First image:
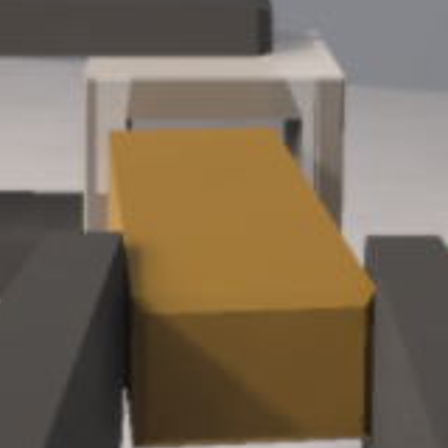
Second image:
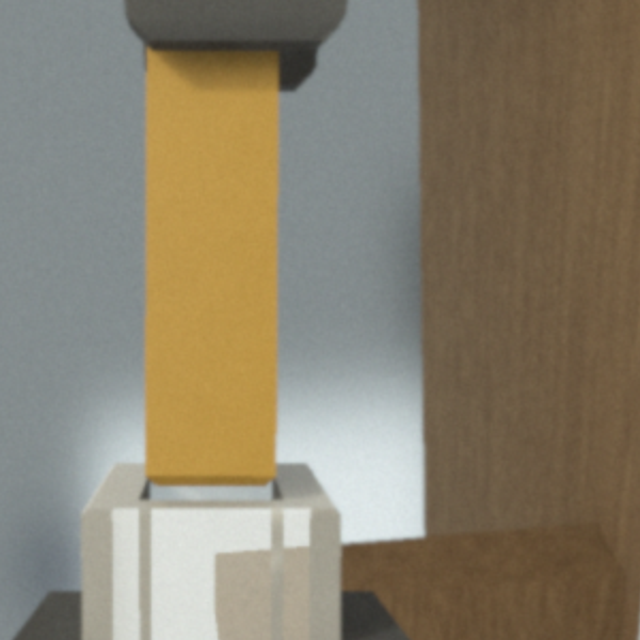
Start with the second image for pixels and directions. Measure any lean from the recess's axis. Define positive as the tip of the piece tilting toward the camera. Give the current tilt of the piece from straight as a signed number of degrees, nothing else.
4

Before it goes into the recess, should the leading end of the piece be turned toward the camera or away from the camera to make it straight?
away

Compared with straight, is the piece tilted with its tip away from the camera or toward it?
It's tilted with its tip toward the camera.

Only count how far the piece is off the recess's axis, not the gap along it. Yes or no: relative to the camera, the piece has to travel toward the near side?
No

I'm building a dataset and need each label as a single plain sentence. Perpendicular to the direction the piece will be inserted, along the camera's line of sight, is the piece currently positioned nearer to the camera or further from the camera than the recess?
It is positioned nearer to the camera.
